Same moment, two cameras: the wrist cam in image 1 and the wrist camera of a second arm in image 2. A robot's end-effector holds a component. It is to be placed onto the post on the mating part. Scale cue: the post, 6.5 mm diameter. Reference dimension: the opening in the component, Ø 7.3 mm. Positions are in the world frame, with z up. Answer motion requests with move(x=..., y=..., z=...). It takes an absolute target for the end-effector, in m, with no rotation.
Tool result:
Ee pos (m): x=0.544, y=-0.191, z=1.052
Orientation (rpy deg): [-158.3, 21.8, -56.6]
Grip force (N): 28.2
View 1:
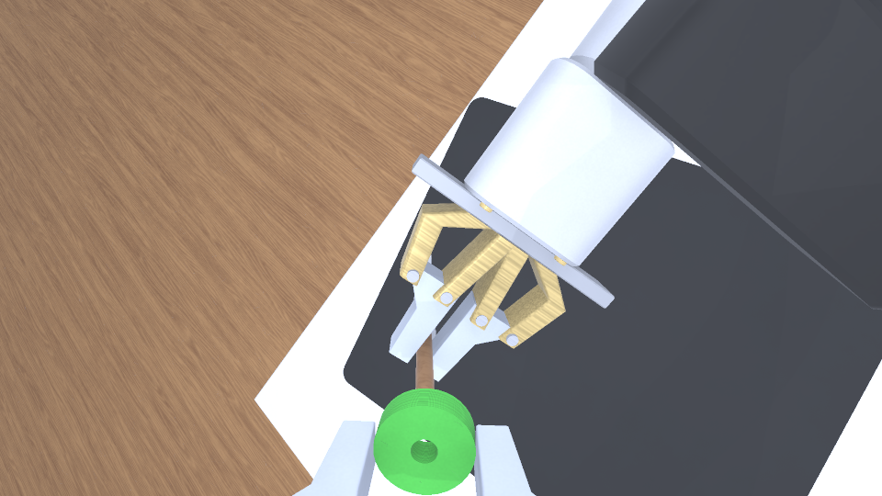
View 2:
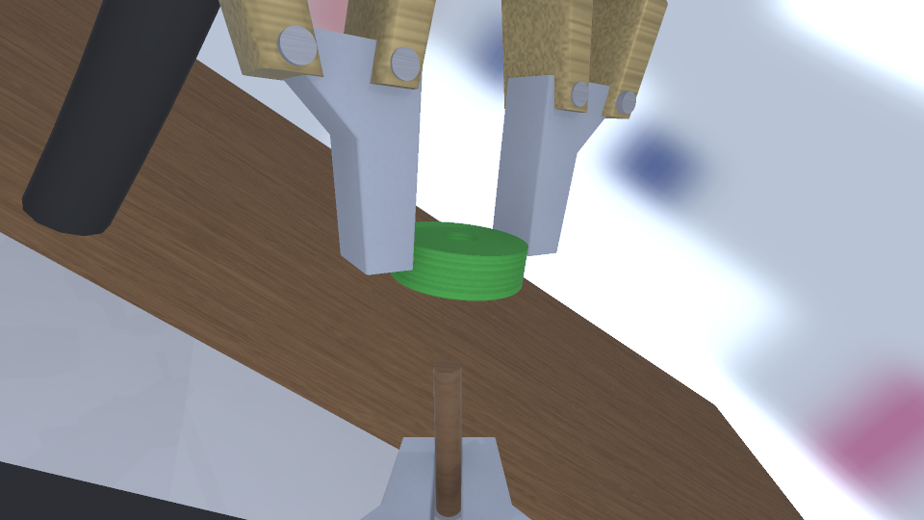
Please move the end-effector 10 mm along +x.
move(x=0.554, y=-0.191, z=1.052)
